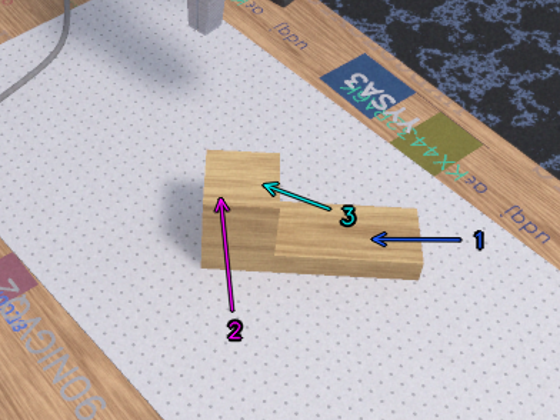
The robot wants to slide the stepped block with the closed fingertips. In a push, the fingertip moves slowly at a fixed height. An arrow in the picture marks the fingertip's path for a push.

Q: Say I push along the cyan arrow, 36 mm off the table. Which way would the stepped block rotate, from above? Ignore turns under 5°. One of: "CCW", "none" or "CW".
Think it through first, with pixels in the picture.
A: The push goes from (329, 209) to (264, 185).
In the picture, it goes mostly left.
The center of mass is at (278, 222). Projected to the push's height, it's at (280, 207).
The push's line passes above the center of mass.
Pushing left, above the center of mass, turns it counterclockwise.
Answer: CCW
